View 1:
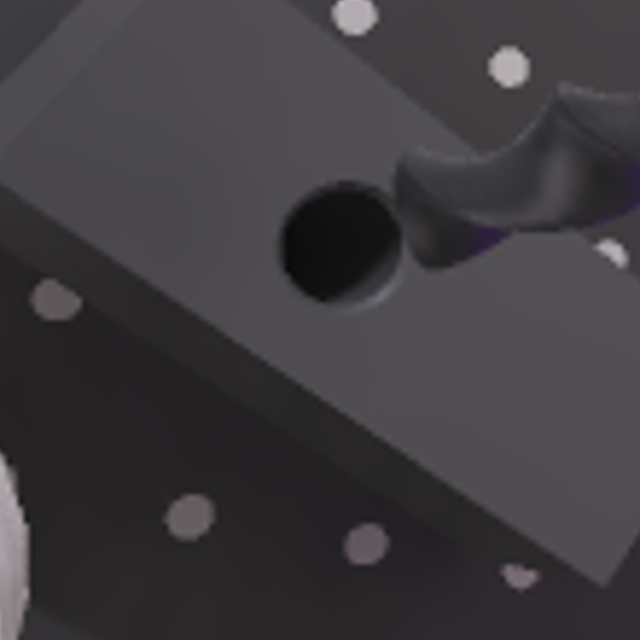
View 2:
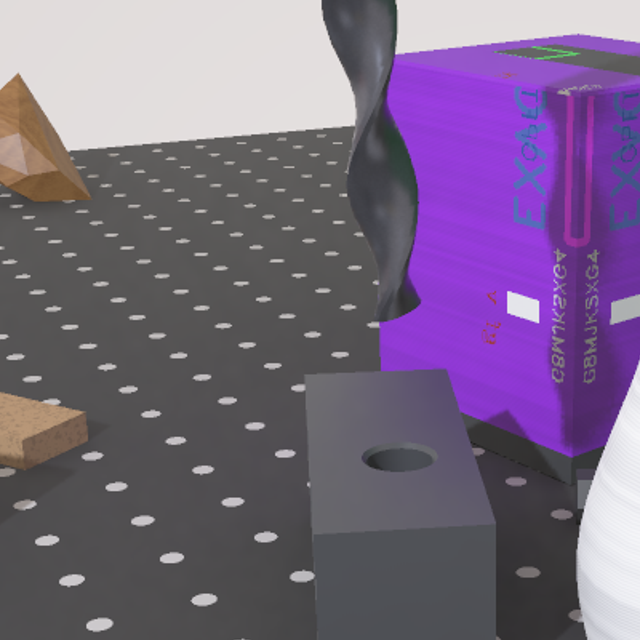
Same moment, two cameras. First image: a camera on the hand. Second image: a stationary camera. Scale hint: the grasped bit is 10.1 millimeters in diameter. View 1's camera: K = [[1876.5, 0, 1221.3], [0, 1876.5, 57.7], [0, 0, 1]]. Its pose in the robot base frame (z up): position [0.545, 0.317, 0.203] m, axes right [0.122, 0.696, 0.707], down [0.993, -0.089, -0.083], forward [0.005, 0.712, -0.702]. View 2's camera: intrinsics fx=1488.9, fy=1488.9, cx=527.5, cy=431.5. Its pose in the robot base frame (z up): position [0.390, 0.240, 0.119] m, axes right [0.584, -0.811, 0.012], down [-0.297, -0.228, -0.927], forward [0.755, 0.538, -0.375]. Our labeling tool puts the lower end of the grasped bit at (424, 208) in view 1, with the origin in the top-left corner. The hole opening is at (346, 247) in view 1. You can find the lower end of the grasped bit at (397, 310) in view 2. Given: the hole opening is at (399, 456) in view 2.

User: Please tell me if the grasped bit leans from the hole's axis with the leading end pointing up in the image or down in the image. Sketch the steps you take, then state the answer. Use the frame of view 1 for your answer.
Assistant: Leading end at (424, 208)
30 mm back along its center line: (610, 144)
If it were straight, that would be at (606, 197)
The difference has a component of 52.9 px up in the image
At about 14.8 px/mm, that's 52.9 / 14.8 = 3.6 mm
Its tail end leans asin(3.6 / 30) = 7° that way, so its leading end points down in the image
So: Down
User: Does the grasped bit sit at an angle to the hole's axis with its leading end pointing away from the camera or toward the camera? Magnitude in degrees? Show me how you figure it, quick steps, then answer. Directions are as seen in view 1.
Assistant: If it were straight, the grasped bit would be seen about 22° from end-on
It's seen about 24° from end-on
Its tail end leans 24 - 22 = 2° away from the camera, so its leading end points toward the camera
So: Toward, 2°
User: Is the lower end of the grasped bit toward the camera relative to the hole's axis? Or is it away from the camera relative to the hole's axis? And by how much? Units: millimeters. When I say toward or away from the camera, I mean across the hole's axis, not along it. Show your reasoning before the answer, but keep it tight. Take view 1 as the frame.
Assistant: View 1: leading end at (424, 208), hole at (346, 247)
View 2: leading end at (397, 310), hole at (399, 456)
Let g be the gap along the axis, d the offset away from view 1's camera, and s the offset downward in view 1
s ≈ -2.9 mm
In view 1 it looks 5.5 mm out along the axis: 0.34 g + 0.94 d + 0.02 s = 5.5
In view 2 it looks 21.6 mm out along the axis: 0.92 g + 0.28 d + 0.27 s = 21.6
Solving: g = 25.3 mm, d = -3.2 mm
So: Toward, 3.2 mm
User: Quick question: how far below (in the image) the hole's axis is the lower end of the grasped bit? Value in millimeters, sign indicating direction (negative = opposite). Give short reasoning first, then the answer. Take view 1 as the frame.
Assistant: Leading end at (424, 208), hole at (346, 247)
Gap along the axis ≈ 25.3 mm
Pushed straight in, it lands at (306, 216)
Its miss has a component of 32.6 px up in the image
Scale that way ≈ 11.31 px/mm
Offset = 32.6 / 11.31 = 2.9 mm
So: -2.9
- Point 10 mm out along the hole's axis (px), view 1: (390, 245)
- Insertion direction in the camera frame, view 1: [-0.71, 0.08, 0.70]
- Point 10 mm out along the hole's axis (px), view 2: (398, 396)
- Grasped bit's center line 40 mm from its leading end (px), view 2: (362, 35)
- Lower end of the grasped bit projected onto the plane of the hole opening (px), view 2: (401, 467)
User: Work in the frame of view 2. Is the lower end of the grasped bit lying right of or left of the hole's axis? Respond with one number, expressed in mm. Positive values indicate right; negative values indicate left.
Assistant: 0.2
